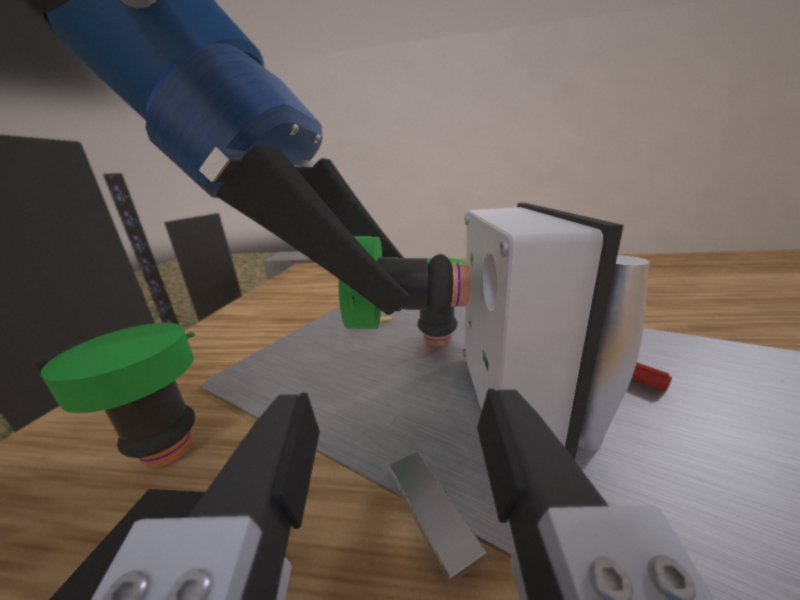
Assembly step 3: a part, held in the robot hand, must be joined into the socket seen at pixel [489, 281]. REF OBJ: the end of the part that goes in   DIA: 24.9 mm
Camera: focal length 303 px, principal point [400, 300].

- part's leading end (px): [466, 285]
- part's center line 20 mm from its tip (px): [432, 284]
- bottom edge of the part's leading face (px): [466, 305]
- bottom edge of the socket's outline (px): [490, 309]
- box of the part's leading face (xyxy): [463, 264, 470, 305]
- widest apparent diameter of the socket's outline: 55 px
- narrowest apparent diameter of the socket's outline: 13 px
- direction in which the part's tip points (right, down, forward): [1.00, 0.02, -0.04]
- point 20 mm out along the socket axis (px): [448, 284]
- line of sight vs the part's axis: 80°
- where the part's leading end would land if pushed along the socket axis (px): [478, 284]

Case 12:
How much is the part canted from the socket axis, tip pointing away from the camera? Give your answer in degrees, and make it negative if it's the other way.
+1

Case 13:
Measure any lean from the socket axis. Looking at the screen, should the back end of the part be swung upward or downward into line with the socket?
downward

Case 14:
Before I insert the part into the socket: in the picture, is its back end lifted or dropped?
Lifted

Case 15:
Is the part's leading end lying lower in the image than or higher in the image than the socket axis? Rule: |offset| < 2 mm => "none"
none

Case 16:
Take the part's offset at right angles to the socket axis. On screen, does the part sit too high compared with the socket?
No

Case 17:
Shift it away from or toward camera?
Toward

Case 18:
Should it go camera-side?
Yes.
